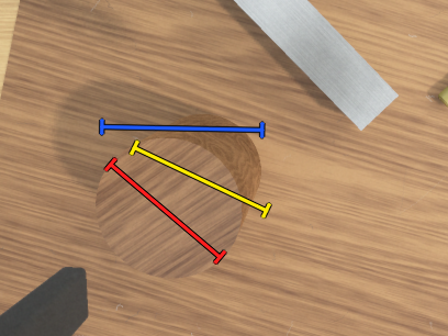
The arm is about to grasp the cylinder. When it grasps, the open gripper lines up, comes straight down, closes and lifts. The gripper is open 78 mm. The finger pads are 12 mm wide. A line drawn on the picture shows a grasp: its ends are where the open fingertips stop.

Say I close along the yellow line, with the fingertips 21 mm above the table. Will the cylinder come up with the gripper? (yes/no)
yes
